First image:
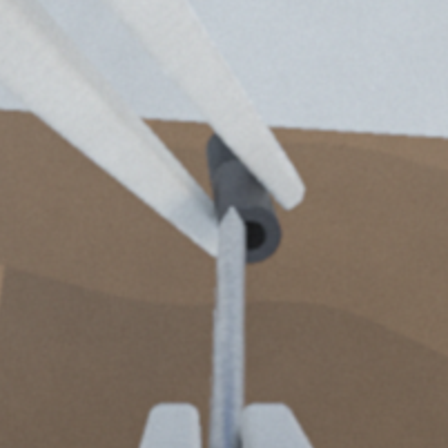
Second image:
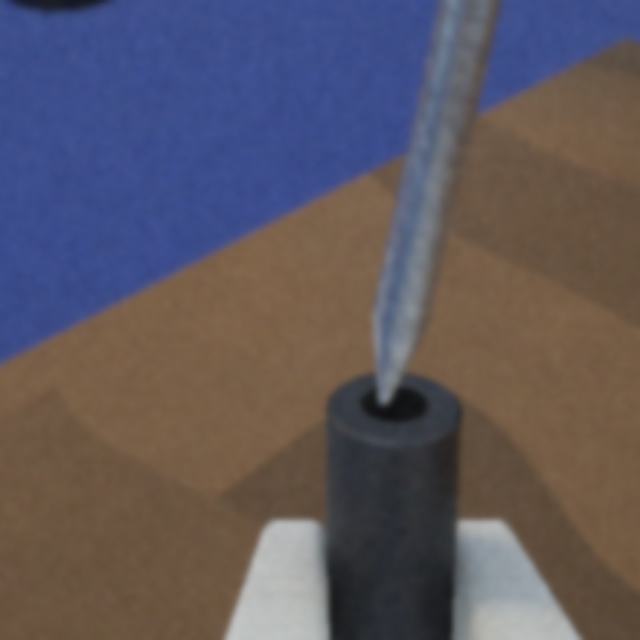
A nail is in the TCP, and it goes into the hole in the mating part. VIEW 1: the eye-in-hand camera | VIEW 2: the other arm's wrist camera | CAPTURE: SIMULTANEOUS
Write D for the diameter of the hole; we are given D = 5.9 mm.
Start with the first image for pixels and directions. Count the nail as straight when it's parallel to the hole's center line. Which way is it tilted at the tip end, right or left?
right

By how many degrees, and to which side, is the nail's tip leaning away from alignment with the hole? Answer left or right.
7 degrees, right

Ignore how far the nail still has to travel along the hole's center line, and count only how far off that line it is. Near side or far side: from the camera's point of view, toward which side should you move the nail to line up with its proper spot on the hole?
Far side

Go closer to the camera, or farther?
Farther.

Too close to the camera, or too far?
Too close.

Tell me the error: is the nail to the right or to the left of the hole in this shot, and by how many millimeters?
To the left, 2.2 millimeters

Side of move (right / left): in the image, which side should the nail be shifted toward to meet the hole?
Right

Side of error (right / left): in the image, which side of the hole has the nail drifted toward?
Left

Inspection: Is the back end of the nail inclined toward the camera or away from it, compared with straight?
The back end is inclined 9° away from the camera.
